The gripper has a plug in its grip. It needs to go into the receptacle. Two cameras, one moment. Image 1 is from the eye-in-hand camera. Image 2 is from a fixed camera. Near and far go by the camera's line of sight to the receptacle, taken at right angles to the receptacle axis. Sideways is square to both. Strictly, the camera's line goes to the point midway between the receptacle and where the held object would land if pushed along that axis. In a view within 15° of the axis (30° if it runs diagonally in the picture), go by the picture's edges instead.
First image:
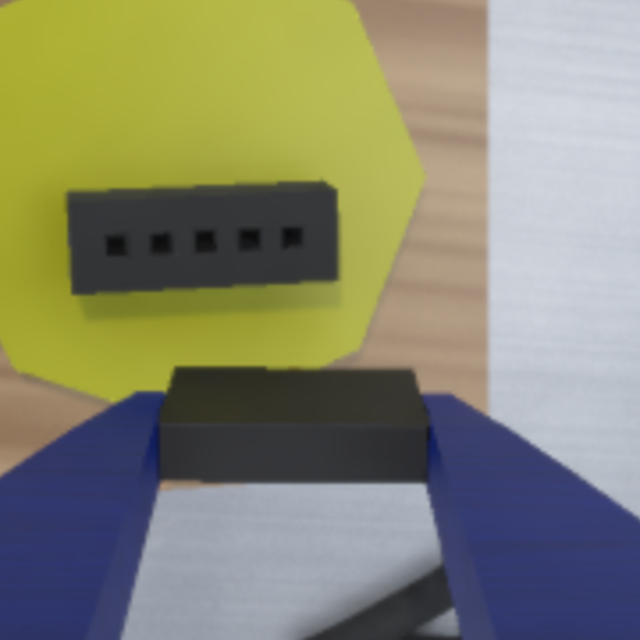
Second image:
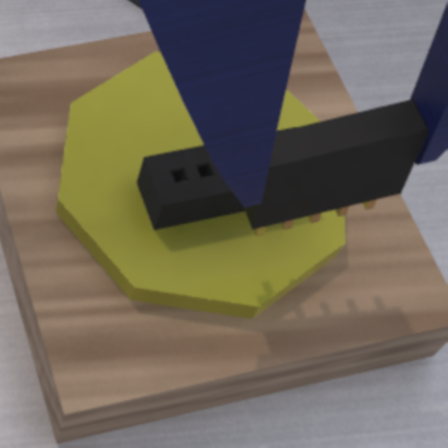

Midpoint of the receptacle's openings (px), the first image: [206, 242]
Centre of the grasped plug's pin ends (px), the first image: [294, 373]
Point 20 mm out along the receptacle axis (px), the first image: [225, 271]
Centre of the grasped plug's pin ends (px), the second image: [313, 218]
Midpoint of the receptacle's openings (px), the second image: [230, 165]
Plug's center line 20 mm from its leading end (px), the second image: [329, 167]
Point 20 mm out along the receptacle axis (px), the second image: [254, 106]
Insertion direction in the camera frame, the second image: [-0.02, 0.57, 0.82]
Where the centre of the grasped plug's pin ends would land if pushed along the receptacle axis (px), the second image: [309, 226]
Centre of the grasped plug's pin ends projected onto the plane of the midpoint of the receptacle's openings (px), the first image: [290, 367]
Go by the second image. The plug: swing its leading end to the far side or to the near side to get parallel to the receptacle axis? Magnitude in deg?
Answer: Near side, 6.8°
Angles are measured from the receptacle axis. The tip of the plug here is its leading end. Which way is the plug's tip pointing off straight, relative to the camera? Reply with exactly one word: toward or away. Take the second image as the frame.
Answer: away
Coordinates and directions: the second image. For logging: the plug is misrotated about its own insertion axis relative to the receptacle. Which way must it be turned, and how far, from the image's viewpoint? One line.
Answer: counterclockwise 1.8 degrees
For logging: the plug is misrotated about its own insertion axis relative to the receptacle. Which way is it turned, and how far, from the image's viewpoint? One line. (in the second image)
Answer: clockwise 1.8 degrees
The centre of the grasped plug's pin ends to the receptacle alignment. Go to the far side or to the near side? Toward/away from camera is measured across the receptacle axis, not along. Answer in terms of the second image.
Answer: Far side
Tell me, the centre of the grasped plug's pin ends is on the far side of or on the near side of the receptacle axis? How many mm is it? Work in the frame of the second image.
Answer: Near side, 4.8 mm
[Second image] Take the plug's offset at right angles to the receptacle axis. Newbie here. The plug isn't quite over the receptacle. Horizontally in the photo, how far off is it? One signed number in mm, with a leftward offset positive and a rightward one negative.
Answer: -17.4 mm
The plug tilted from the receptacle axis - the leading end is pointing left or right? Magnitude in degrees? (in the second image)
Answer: Right, 5.8°
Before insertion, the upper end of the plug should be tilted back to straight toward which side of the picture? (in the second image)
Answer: Right
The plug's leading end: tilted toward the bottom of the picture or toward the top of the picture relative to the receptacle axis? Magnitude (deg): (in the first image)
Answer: Up, 1.1°
